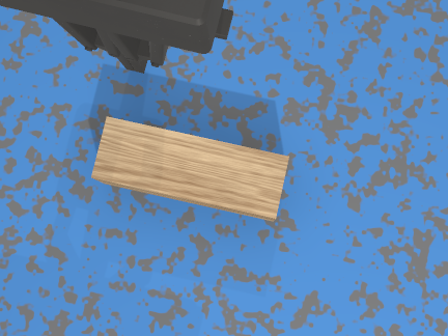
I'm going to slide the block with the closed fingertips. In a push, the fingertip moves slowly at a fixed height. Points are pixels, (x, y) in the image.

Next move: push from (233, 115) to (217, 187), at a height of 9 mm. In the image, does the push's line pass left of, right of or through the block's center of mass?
Right of it

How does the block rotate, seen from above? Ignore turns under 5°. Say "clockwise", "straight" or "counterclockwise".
clockwise
